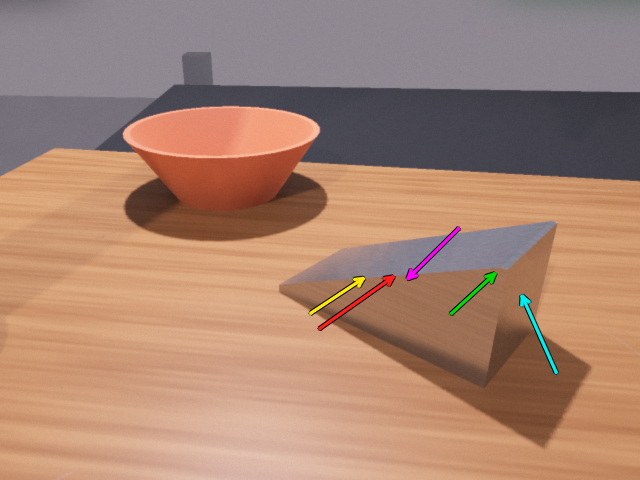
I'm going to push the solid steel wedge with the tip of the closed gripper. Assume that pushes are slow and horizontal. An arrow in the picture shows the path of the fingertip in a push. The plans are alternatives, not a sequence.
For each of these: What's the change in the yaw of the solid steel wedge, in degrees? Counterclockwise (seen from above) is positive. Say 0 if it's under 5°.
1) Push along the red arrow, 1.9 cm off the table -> -13
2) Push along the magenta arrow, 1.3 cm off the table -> 22
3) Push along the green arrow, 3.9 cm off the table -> 10
